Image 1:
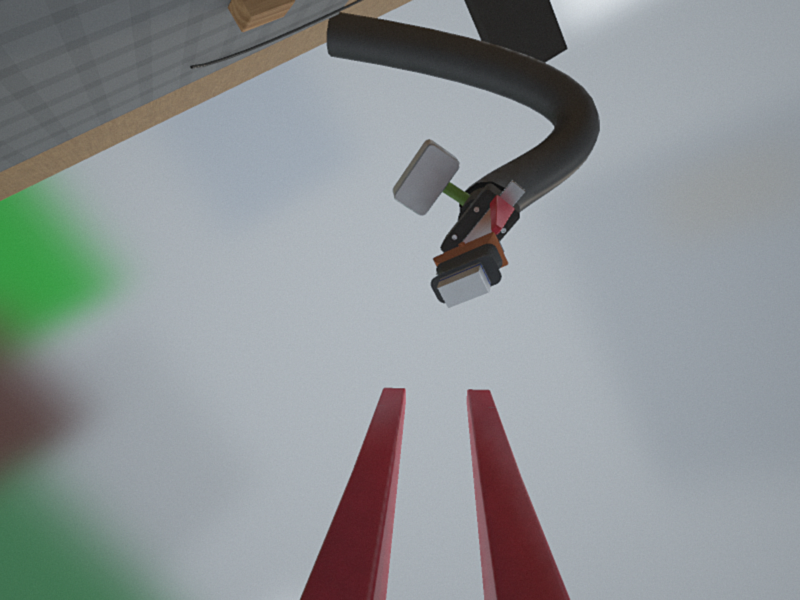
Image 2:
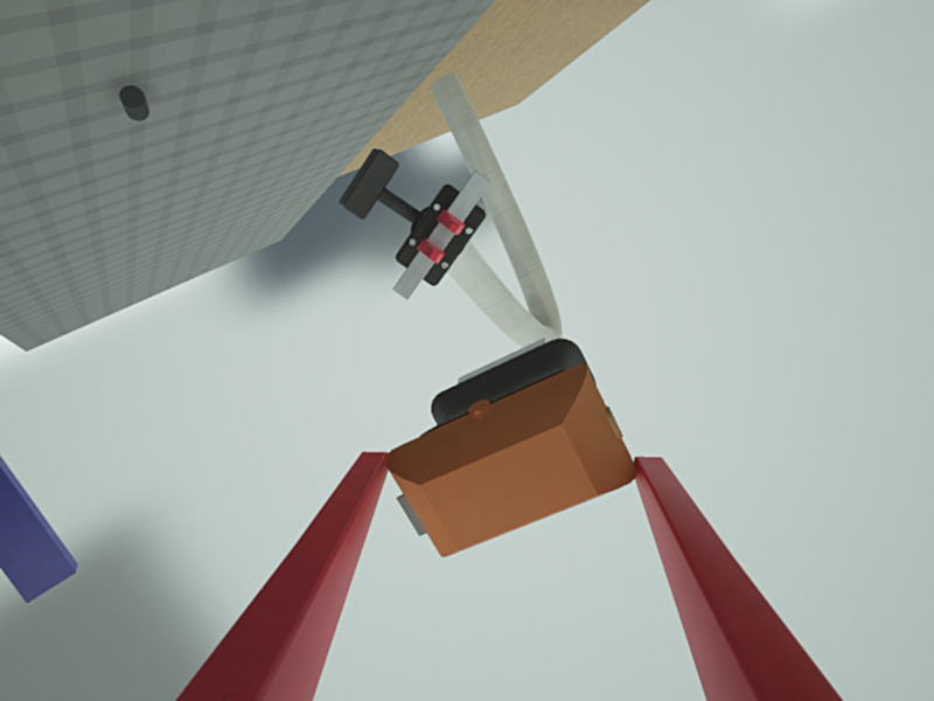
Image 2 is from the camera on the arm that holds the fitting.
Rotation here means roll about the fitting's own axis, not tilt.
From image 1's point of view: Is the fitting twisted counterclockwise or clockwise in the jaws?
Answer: clockwise

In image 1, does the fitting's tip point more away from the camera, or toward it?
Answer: toward

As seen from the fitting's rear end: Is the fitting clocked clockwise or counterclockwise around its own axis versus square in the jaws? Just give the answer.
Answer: counterclockwise

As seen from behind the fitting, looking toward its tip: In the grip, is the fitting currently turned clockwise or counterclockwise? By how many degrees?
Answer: counterclockwise, 26.8°

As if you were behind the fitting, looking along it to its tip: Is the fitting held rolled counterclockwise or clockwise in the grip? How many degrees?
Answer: counterclockwise, 26.8°
